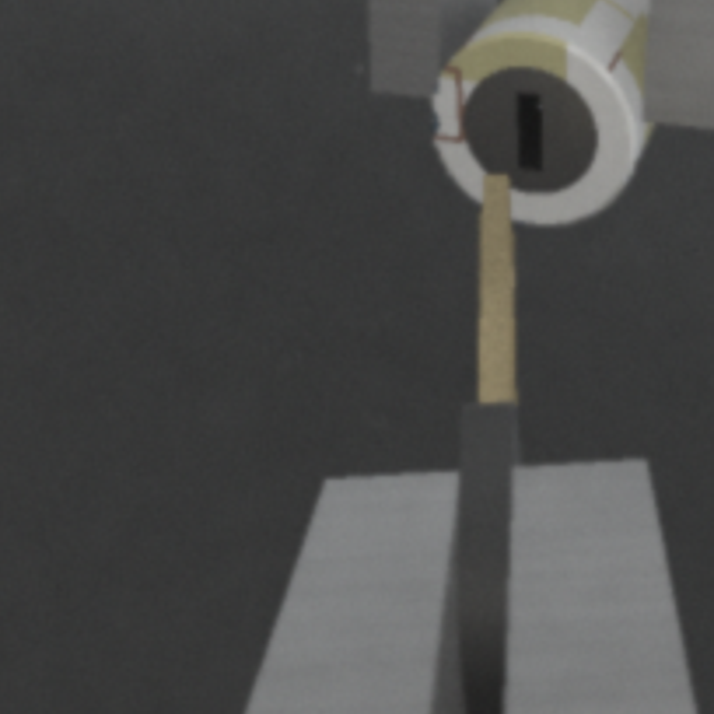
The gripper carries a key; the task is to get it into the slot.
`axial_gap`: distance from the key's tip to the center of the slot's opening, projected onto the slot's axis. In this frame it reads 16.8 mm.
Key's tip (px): [498, 194]
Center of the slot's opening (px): [529, 131]
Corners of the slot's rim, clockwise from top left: [516, 91], [541, 93], [542, 171], [518, 168]
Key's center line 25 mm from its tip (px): [498, 393]
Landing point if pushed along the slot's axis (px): [550, 113]

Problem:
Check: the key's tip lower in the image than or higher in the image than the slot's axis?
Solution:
Higher

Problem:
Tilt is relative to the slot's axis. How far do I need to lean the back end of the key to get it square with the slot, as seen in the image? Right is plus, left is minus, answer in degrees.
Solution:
-17°

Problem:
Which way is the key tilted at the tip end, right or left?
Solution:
Left

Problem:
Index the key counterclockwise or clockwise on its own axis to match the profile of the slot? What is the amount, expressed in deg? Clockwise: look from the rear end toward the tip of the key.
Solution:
Clockwise, 2 degrees

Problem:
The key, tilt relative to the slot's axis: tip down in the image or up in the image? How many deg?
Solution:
Up, 6 degrees

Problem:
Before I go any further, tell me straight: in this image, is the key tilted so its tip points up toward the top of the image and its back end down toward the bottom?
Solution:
Yes
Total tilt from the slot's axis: 18 degrees
